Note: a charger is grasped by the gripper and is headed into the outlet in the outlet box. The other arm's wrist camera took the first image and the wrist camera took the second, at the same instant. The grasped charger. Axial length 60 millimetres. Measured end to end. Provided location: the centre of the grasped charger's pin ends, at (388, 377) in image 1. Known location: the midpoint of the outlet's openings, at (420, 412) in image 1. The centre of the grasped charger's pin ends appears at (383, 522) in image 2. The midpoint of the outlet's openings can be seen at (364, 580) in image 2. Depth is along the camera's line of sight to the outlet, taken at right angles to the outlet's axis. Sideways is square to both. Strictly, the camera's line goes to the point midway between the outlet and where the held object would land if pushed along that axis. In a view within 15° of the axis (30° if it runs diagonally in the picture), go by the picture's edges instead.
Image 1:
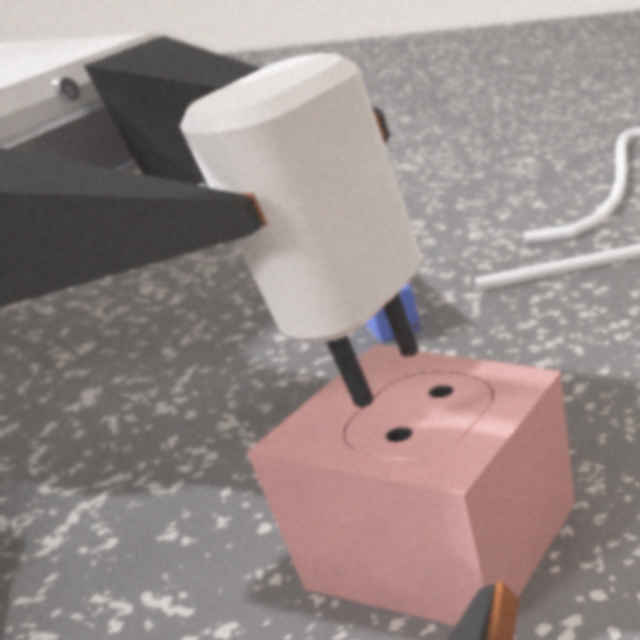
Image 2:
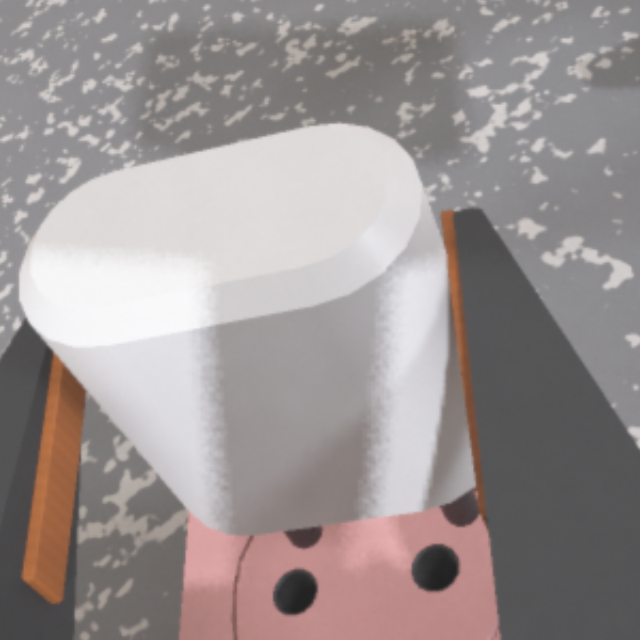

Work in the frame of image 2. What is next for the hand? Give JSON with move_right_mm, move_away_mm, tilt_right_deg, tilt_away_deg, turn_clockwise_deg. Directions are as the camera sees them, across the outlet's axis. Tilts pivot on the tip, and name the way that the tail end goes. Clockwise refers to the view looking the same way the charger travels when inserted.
{"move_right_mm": -6.1, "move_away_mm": 4.2, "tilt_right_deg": -2, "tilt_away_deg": 6, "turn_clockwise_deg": 0}

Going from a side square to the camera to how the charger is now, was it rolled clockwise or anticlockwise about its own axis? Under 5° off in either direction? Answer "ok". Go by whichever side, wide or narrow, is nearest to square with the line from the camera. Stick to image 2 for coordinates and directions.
Clockwise

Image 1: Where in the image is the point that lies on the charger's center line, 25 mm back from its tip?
(346, 272)

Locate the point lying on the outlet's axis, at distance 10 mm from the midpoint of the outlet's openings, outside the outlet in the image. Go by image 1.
(411, 375)

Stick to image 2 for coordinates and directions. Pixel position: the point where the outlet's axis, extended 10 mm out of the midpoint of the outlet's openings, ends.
(336, 543)

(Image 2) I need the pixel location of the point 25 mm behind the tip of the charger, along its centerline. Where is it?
(323, 420)

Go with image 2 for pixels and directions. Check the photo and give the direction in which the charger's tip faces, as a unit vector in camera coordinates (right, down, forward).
[0.32, 0.64, 0.69]

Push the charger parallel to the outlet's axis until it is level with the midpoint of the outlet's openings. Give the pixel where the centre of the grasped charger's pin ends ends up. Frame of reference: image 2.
(419, 574)

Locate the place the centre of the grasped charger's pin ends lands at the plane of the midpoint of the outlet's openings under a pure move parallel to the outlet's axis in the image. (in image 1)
(402, 428)
